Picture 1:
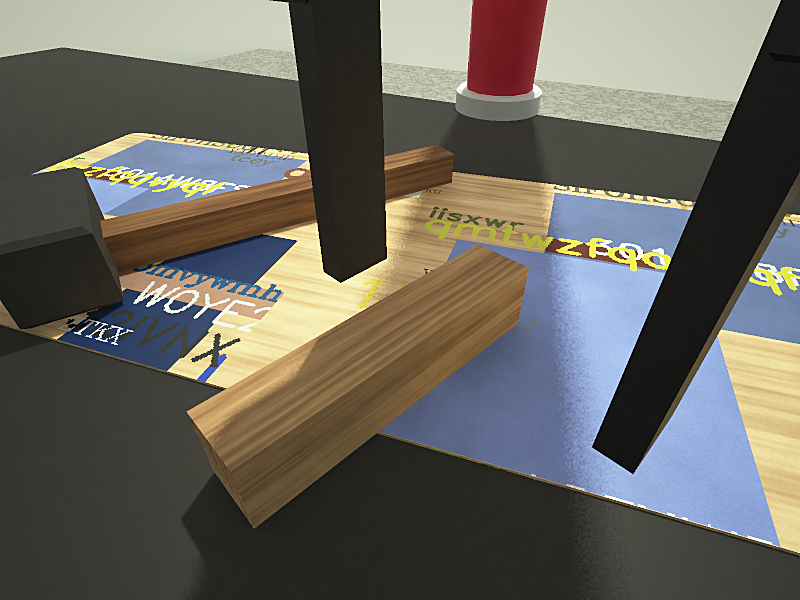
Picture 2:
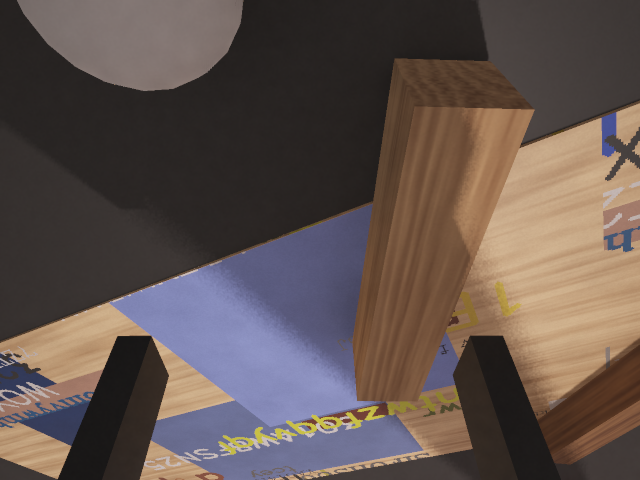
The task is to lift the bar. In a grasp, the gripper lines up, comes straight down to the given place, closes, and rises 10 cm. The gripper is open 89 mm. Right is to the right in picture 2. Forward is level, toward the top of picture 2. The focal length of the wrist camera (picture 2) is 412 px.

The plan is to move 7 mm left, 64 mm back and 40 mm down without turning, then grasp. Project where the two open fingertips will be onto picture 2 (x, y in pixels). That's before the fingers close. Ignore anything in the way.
(205, 357) and (394, 356)

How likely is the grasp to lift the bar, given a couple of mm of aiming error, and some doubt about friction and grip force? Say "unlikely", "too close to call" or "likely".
unlikely
